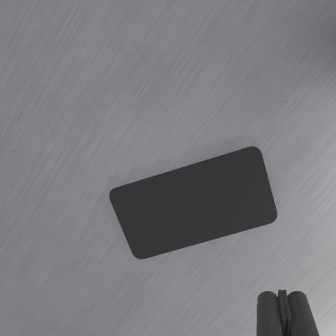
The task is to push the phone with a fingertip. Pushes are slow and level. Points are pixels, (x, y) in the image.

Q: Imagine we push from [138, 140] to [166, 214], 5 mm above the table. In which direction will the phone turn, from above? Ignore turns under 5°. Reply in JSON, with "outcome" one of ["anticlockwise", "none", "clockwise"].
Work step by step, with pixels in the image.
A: In the image, it goes mostly down.
The center of mass is at [194, 205].
The push's line passes left of the center of mass.
Pushing down, left of the center of mass, turns it counterclockwise.
Answer: {"outcome": "anticlockwise"}
